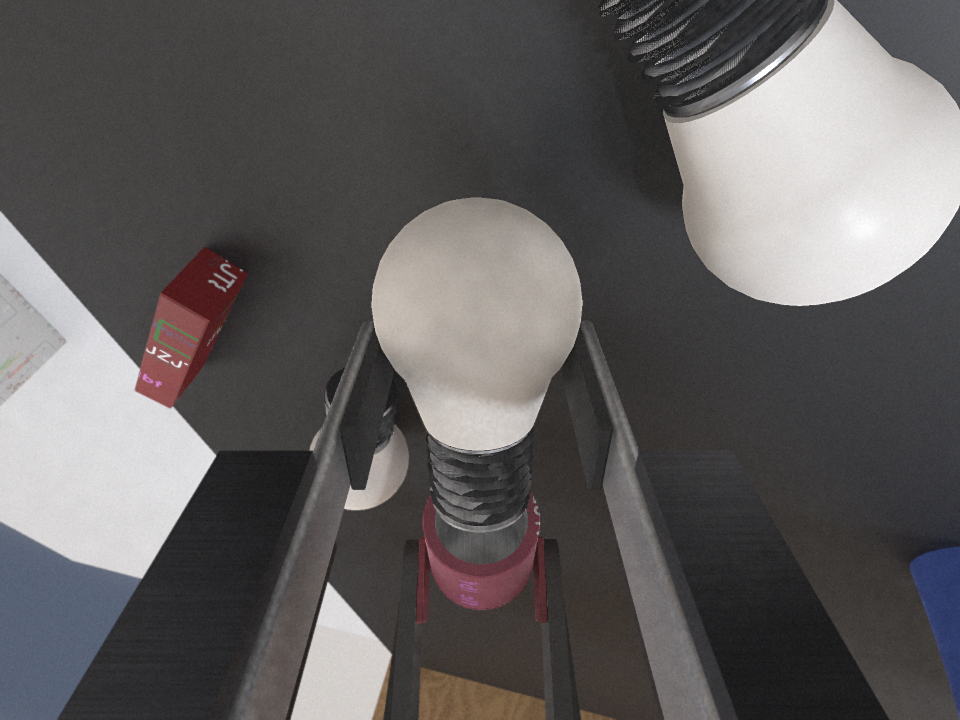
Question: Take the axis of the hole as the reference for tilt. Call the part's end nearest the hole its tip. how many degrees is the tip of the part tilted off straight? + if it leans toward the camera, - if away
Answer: +18°

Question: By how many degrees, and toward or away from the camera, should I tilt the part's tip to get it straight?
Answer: 18 degrees, away from the camera.

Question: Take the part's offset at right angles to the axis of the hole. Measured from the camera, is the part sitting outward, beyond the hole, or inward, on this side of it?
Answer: Inward

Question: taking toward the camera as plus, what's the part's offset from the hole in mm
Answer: +4 mm
